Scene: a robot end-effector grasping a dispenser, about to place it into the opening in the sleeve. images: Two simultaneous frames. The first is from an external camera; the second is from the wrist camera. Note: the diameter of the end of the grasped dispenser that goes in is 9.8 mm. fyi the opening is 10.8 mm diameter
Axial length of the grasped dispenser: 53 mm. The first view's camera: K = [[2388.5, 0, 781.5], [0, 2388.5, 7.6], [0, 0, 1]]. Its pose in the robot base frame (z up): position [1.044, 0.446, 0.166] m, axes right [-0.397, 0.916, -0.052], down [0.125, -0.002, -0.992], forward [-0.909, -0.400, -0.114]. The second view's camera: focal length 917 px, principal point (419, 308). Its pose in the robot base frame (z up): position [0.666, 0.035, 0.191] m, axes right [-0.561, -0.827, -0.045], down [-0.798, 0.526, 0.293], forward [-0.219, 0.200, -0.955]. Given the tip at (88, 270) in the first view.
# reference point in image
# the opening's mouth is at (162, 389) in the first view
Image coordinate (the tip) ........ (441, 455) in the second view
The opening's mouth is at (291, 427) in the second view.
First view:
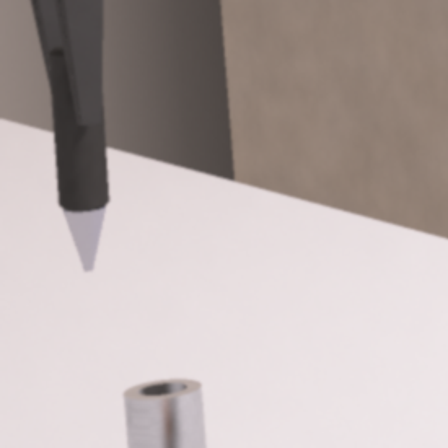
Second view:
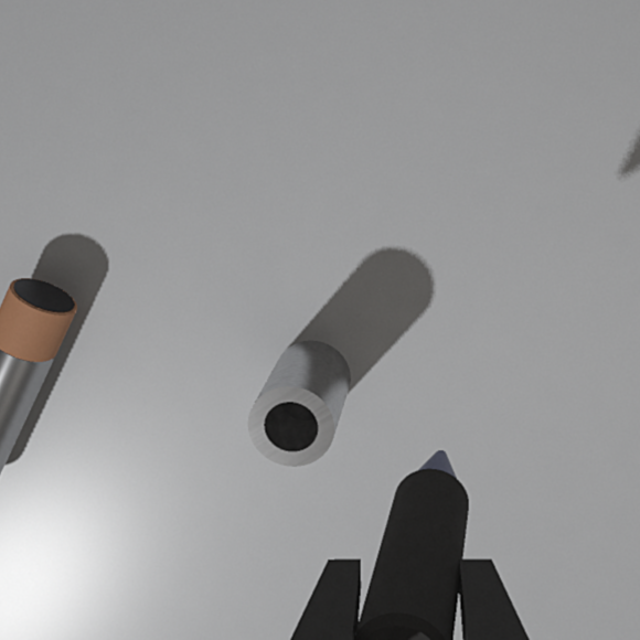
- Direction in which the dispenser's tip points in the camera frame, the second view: [0.11, -0.29, 0.95]
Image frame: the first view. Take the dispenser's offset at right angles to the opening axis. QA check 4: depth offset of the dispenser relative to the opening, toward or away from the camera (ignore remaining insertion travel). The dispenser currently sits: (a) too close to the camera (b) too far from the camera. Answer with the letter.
b
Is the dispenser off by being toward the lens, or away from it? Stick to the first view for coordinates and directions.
Away from the lens, 27.1 mm.
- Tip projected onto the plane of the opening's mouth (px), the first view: (97, 368)
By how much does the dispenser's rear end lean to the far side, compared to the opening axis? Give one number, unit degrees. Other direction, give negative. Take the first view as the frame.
-3.7
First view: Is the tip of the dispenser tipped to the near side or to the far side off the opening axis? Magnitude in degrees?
3.7° to the far side
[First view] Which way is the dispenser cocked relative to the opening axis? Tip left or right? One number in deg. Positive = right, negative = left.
-1.2
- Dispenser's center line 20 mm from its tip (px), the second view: (429, 515)
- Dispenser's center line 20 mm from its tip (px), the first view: (83, 186)
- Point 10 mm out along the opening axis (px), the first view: (158, 345)
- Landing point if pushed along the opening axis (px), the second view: (443, 401)
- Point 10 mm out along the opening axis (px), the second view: (281, 449)
